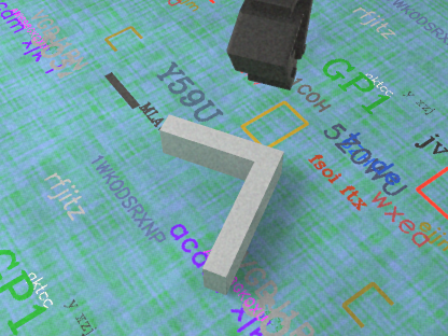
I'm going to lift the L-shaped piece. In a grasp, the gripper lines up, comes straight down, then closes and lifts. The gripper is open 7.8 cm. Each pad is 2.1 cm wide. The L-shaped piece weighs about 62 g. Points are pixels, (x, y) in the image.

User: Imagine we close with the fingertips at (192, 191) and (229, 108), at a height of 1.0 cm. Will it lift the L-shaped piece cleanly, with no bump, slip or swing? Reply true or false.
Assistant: true
